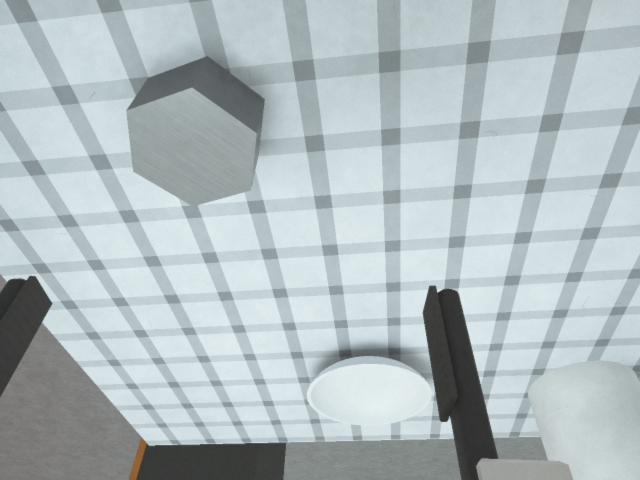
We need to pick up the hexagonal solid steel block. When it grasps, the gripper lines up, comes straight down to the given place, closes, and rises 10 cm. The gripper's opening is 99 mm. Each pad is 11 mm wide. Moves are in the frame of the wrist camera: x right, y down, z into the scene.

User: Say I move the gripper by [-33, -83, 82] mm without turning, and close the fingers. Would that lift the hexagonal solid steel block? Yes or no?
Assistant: No

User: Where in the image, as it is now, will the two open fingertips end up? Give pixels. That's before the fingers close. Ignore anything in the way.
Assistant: [79, 79] and [307, 82]
